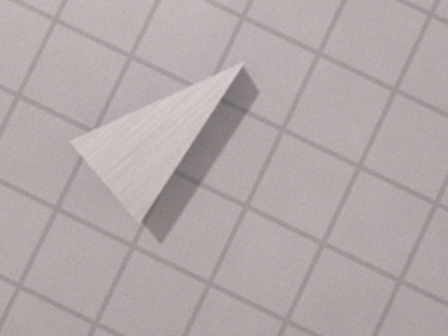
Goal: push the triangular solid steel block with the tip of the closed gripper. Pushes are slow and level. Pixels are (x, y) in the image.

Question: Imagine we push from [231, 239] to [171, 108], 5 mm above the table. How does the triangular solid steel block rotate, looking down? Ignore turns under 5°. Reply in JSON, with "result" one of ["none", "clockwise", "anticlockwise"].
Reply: {"result": "anticlockwise"}
